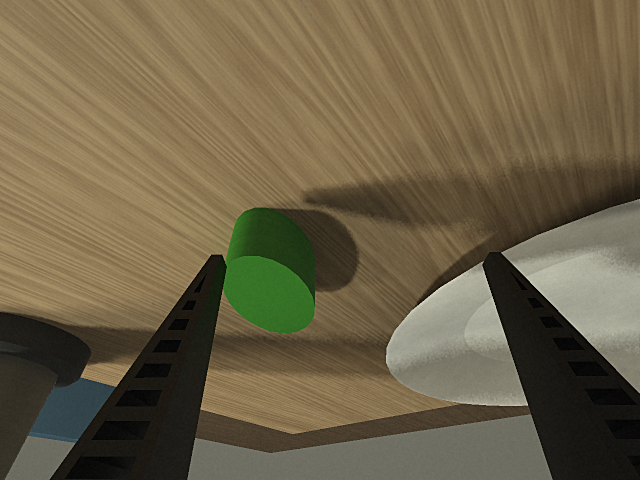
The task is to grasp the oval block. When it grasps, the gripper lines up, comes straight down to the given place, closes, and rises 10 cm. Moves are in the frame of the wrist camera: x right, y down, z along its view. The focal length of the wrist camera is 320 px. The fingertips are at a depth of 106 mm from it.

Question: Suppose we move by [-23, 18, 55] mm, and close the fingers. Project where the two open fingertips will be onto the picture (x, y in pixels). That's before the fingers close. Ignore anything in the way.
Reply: [210, 290] and [381, 288]

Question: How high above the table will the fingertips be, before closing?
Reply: 12 mm

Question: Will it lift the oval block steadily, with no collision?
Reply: Yes.

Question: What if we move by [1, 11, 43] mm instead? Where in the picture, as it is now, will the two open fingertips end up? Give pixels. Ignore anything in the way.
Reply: [253, 278] and [439, 277]

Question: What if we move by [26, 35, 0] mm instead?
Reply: [302, 366] and [564, 364]
